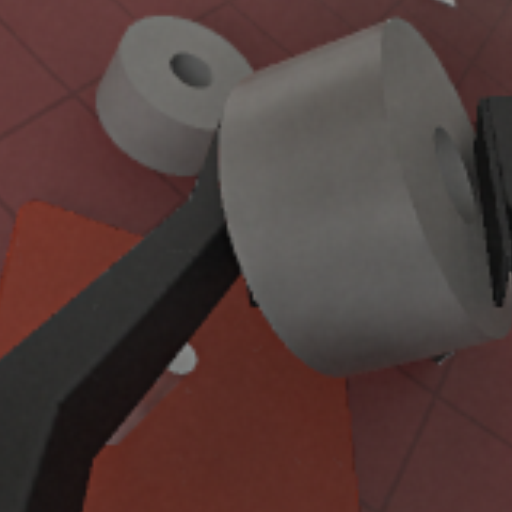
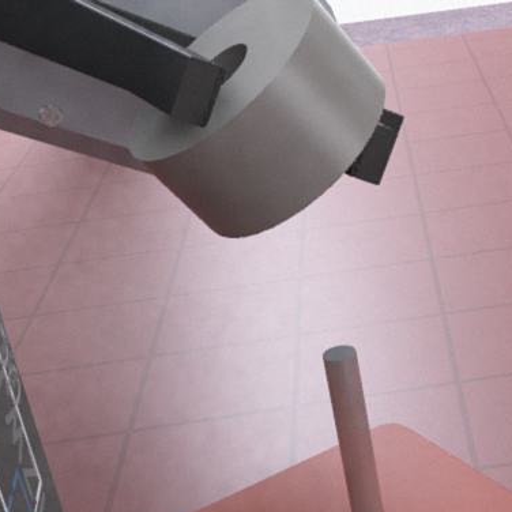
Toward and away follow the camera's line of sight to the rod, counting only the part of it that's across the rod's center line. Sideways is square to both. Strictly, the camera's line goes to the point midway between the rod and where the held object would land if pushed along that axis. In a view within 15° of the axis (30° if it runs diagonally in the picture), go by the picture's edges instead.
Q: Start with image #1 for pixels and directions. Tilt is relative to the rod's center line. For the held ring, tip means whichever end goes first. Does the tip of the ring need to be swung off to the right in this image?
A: Yes.

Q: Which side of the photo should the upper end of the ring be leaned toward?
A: The left.

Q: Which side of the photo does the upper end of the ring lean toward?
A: The right.

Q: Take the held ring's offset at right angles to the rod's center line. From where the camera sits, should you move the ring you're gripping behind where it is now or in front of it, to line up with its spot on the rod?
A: In front

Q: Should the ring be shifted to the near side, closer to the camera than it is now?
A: Yes

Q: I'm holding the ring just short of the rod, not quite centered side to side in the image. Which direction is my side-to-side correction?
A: Leftward.

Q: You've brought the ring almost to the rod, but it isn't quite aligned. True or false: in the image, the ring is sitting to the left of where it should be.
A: False
